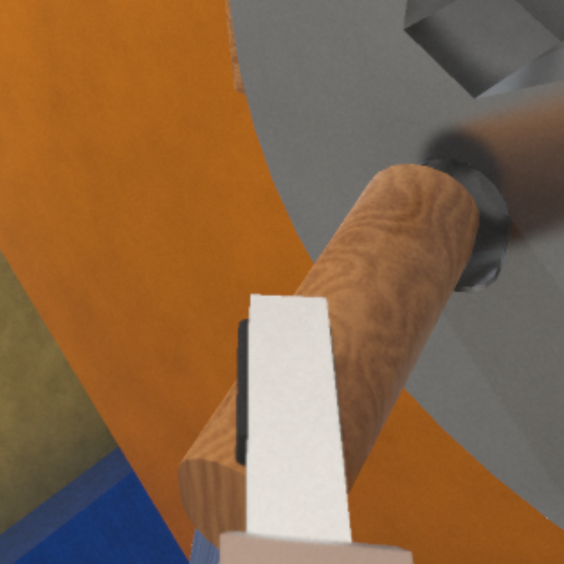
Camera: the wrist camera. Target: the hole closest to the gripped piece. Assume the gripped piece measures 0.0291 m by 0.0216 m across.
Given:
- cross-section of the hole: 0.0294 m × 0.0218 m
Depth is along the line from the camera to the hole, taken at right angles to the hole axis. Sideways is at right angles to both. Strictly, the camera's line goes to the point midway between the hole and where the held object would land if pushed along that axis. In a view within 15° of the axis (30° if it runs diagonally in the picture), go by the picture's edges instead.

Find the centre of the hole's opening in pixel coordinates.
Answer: [449, 226]
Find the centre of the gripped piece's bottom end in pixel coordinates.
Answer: [417, 223]
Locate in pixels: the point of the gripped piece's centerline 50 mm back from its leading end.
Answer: [308, 409]
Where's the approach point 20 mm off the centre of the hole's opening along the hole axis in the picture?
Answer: [388, 273]
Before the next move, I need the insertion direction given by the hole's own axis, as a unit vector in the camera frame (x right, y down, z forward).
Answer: [0.77, -0.45, 0.45]
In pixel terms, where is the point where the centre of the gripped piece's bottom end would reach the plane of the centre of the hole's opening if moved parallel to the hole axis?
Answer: [436, 209]
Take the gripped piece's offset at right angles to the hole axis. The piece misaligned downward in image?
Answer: No
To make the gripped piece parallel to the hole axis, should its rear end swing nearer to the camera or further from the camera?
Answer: Further
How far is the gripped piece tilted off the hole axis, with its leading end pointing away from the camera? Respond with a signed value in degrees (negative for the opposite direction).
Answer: 2.6
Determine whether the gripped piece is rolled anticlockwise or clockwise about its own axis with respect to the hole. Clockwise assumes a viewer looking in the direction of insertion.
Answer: Clockwise
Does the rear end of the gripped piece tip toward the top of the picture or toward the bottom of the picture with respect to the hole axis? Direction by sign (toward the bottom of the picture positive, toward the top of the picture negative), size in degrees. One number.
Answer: 15.5
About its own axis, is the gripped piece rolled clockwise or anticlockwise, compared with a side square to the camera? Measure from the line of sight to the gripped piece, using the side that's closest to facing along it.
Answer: Anticlockwise
